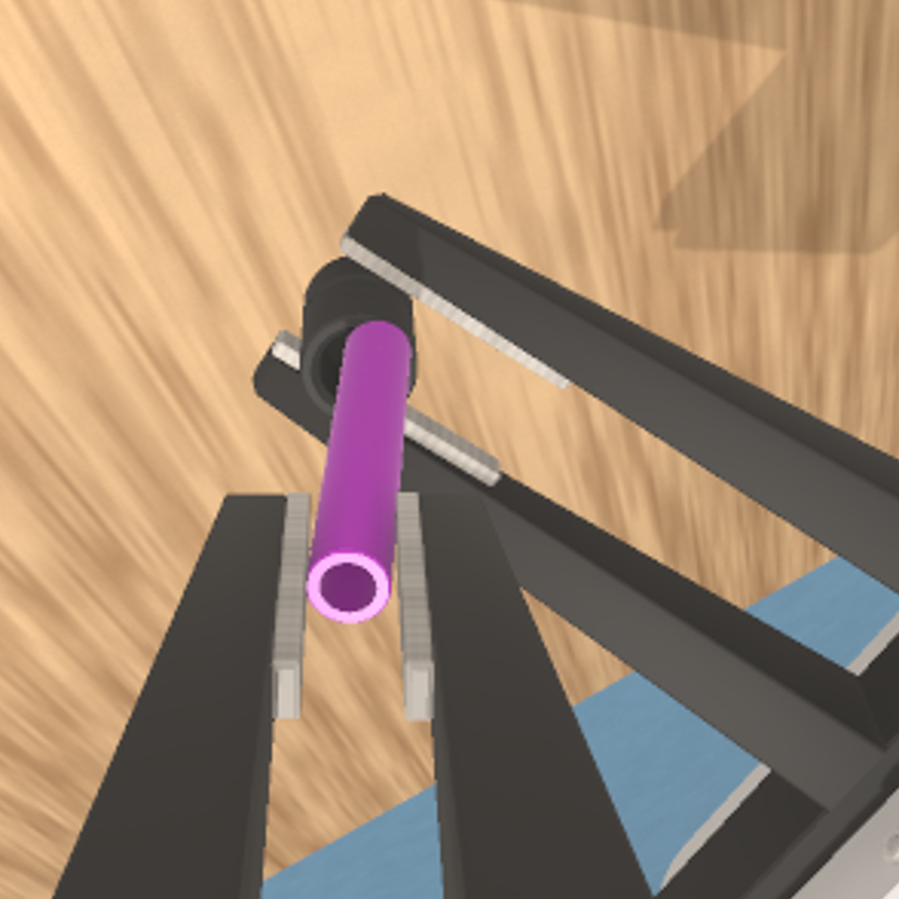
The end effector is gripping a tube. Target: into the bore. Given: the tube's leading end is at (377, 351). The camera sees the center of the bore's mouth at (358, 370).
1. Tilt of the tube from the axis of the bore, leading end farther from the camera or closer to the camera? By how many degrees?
1 degree closer

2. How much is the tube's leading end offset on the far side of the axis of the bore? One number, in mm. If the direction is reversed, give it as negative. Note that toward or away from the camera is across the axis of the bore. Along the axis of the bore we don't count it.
-3

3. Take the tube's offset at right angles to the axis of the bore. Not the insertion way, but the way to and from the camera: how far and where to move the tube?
3 mm farther from the camera

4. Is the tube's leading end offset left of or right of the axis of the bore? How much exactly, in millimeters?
2 mm right

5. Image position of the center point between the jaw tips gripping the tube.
(352, 515)

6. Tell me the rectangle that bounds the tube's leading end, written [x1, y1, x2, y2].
[345, 321, 410, 381]

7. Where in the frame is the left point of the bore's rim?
(318, 371)

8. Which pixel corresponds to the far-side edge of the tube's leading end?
(378, 381)

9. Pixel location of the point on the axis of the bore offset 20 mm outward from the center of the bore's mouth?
(358, 441)

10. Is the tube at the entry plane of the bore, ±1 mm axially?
yes

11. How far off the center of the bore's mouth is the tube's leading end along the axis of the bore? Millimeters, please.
0 mm

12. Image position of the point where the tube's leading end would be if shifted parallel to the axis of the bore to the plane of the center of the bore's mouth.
(377, 350)
